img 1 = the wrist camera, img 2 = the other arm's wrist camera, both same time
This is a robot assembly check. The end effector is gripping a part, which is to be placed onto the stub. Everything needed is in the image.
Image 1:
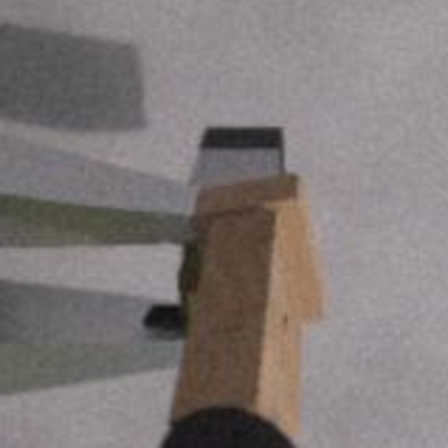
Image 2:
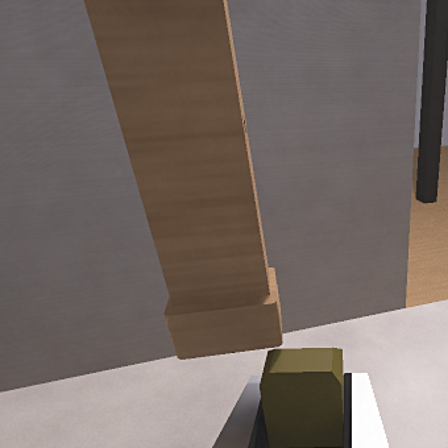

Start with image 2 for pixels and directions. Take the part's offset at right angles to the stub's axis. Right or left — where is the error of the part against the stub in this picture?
Left

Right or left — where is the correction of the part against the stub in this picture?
Right

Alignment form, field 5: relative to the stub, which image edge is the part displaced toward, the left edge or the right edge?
Left edge

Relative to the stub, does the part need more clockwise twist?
Yes.

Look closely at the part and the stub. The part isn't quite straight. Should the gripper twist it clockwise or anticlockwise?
clockwise

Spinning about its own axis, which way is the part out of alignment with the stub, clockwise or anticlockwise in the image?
It's out anticlockwise.

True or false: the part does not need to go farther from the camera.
True

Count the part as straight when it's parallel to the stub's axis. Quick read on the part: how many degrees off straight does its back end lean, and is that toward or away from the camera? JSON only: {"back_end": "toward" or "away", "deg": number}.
{"back_end": "away", "deg": 2}

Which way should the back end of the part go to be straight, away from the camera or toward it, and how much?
Toward the camera, 2 degrees.
